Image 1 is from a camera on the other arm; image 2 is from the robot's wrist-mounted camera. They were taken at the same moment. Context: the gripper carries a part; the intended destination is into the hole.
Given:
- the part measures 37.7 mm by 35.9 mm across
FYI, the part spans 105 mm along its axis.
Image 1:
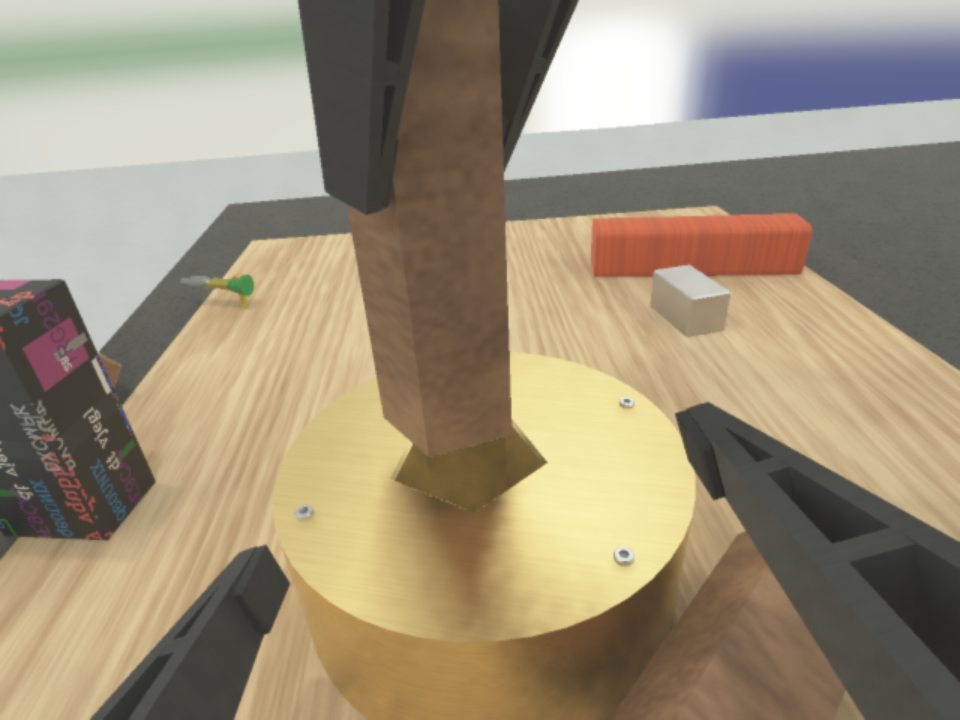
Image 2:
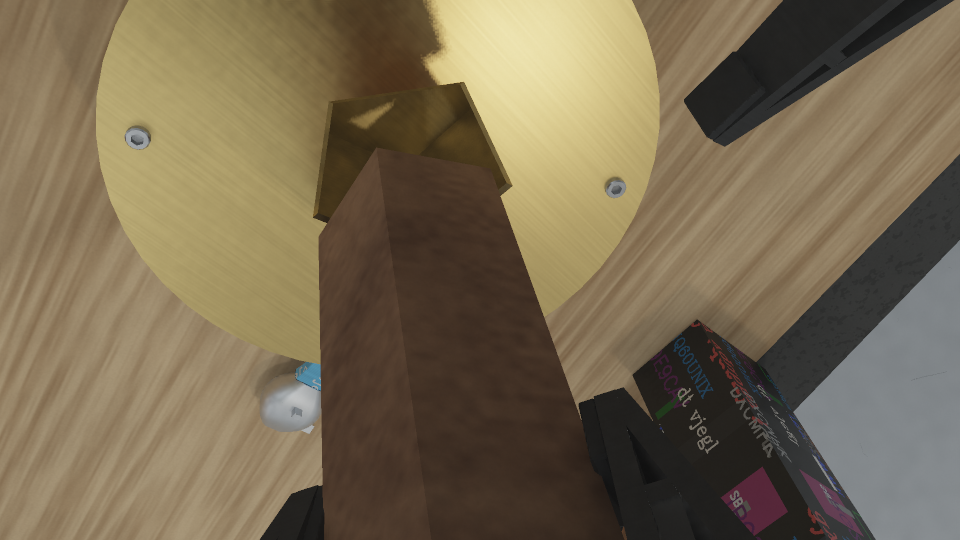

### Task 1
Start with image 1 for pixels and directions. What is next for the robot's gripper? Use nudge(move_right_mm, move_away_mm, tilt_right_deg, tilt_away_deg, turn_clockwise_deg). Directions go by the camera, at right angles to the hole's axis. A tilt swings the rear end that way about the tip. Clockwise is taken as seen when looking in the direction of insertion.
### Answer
nudge(3.2, -5.5, 0, 0, -21)

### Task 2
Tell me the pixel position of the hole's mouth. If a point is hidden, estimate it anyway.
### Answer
(467, 454)

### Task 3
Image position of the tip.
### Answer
(453, 416)

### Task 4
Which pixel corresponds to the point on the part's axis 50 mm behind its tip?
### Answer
(437, 250)

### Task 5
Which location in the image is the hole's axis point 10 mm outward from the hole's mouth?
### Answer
(465, 426)

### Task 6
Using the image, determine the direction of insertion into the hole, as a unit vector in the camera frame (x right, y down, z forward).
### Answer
[0.05, 0.86, 0.51]

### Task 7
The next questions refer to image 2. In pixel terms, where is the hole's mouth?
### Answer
(409, 173)

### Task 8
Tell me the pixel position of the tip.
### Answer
(414, 222)

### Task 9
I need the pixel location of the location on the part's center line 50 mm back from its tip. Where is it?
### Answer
(446, 390)

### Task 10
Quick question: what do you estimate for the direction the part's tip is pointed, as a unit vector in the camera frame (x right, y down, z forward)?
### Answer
[-0.16, -0.58, 0.80]

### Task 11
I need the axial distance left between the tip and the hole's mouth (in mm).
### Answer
9.8 mm

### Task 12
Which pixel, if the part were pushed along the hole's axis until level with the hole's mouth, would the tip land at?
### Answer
(409, 198)

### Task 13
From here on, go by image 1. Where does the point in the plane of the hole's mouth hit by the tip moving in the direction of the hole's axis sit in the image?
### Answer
(455, 443)
